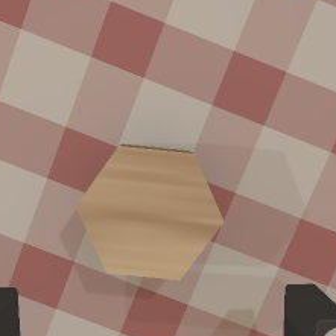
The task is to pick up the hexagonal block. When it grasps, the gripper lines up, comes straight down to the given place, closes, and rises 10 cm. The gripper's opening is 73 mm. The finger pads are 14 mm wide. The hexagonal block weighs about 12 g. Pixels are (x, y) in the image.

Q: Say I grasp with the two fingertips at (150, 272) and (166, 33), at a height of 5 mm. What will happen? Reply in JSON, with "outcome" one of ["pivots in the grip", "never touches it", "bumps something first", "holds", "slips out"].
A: {"outcome": "holds"}
